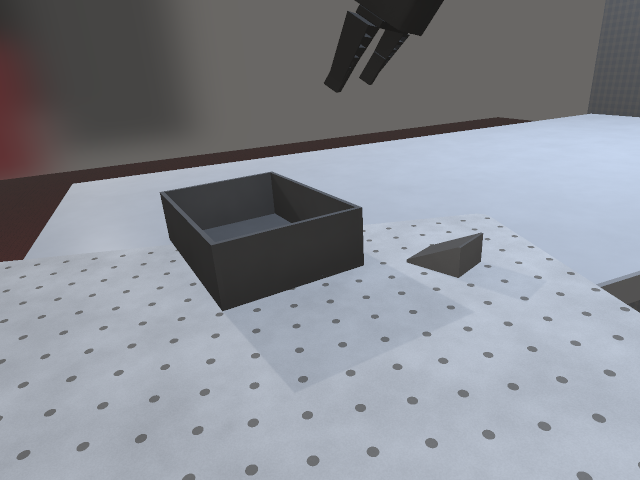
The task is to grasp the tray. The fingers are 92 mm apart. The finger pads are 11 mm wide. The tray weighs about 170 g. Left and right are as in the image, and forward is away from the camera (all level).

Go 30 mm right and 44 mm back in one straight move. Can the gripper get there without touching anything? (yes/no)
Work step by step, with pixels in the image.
Path of the gripper's tip: (350, 84) to (390, 83)
Height above the table: 148 mm to 148 mm
Nothing is in the way.
Answer: yes
